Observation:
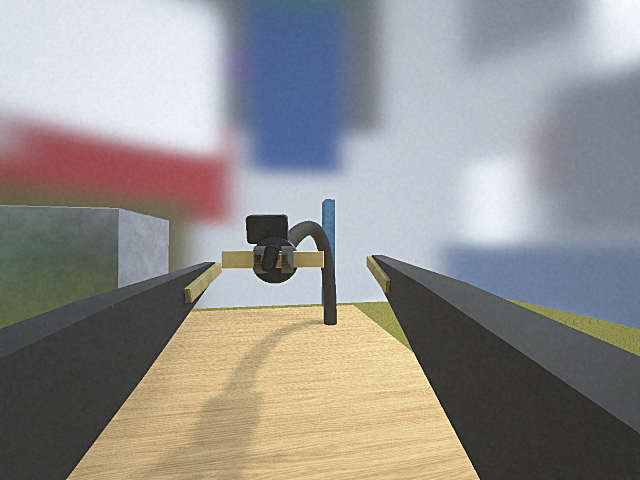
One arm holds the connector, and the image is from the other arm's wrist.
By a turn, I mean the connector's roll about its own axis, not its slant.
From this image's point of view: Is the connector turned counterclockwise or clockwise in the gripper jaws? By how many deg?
12.3 deg clockwise
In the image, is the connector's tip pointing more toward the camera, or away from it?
toward
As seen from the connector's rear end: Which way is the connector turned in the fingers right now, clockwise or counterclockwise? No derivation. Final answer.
counterclockwise
